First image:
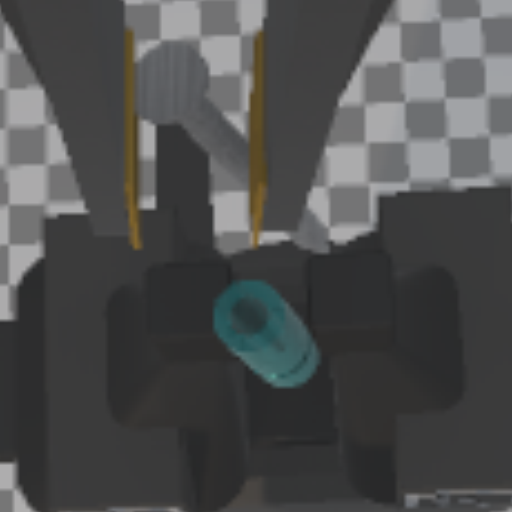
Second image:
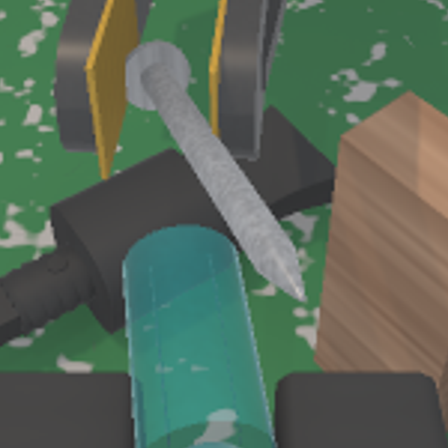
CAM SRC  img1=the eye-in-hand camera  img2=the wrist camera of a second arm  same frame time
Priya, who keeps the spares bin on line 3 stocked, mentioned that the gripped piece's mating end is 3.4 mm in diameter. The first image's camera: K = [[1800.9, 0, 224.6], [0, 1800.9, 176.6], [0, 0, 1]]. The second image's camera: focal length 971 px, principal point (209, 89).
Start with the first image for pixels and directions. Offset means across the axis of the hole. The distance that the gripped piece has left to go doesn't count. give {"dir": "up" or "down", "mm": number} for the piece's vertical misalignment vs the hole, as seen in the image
{"dir": "up", "mm": 6}

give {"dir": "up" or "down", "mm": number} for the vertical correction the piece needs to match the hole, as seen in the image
{"dir": "down", "mm": 6}

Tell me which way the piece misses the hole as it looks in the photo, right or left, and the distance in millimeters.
Right, 8 millimeters

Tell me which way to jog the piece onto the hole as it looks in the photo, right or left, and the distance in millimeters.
Left, 8 millimeters

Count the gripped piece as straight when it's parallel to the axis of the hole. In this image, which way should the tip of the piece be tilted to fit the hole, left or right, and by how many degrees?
Left, 12.3 degrees

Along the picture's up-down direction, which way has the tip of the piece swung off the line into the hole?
Downward

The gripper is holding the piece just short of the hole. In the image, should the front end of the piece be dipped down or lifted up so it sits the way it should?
up
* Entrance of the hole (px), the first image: (249, 316)
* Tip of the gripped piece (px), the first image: (327, 252)
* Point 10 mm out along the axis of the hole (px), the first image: (229, 296)
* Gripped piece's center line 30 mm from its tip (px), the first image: (206, 124)
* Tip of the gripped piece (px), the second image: (302, 299)
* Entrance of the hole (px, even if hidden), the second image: (180, 266)
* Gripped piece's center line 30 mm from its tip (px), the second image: (177, 110)
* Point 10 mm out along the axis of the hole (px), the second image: (166, 163)
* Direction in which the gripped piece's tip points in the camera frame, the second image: [0.32, 0.43, -0.84]
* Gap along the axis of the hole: 1 mm
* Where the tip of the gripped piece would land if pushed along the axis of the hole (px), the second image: (305, 309)
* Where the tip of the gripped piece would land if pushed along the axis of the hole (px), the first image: (328, 254)

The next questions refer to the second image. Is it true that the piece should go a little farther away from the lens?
No

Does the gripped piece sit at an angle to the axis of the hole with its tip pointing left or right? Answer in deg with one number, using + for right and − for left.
+13.3

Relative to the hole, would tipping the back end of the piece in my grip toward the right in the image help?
Yes
